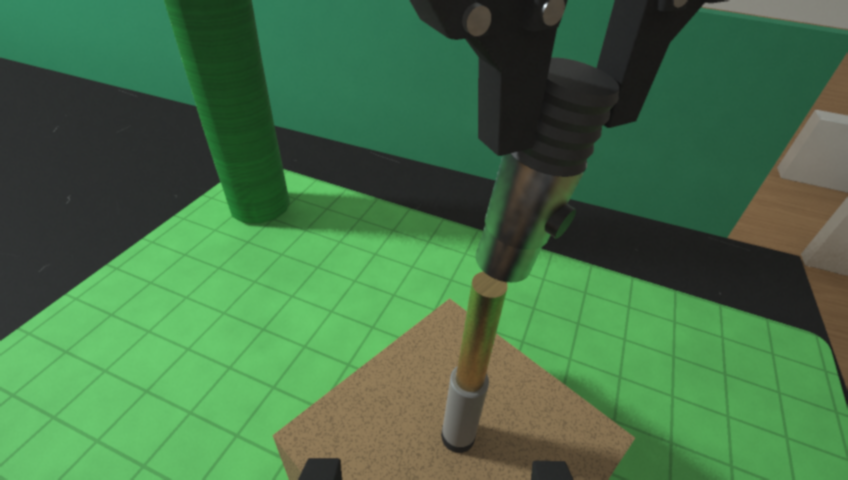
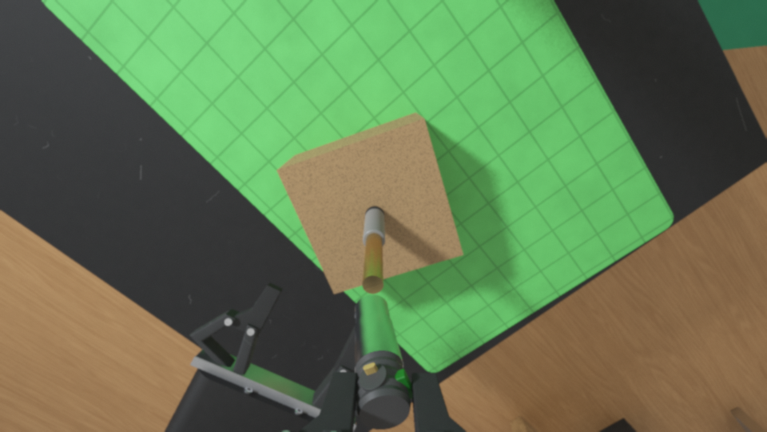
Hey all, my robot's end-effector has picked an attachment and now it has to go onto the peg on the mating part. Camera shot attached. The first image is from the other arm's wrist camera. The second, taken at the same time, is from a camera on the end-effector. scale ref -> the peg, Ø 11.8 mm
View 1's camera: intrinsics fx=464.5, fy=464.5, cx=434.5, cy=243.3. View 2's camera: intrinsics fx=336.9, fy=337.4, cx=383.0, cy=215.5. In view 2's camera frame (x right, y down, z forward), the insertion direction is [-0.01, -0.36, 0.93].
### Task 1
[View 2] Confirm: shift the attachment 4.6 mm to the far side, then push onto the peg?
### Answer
Not yet. That move goes the wrong way. Swing the attachment's tail end 6° left and 3° to the near side, pivoting on its leading end. Move the attachment 4.6 mm to the near side. Then push it straight on.

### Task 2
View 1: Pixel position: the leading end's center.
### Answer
(503, 261)

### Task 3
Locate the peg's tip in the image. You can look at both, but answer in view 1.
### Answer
(489, 283)

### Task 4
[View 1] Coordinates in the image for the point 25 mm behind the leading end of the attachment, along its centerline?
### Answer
(529, 195)

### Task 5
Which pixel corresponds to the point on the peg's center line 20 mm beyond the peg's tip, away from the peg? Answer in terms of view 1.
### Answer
(499, 238)

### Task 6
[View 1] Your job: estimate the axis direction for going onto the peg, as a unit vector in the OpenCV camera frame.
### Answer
[-0.06, 0.74, 0.67]

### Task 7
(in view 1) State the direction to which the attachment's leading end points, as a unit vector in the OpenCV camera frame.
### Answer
[-0.18, 0.72, 0.66]

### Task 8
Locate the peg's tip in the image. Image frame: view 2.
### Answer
(372, 284)

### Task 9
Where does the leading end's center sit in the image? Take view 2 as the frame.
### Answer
(371, 307)

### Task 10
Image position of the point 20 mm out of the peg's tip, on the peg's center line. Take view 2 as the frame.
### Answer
(372, 307)

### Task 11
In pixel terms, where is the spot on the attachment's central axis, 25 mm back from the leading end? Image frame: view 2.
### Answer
(376, 344)

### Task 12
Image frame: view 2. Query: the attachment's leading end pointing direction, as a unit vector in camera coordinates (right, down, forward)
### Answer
[-0.12, -0.41, 0.90]

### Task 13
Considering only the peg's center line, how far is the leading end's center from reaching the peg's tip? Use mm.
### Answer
14.4 mm

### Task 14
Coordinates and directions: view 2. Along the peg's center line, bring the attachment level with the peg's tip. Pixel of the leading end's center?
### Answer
(371, 291)

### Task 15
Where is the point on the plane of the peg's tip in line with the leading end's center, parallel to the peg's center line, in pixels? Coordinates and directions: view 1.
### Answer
(495, 294)

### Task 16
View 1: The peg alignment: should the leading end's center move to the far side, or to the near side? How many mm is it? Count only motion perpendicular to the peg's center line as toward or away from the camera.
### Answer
far side, 3.8 mm

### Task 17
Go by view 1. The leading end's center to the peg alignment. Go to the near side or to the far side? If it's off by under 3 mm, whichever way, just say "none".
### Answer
far side
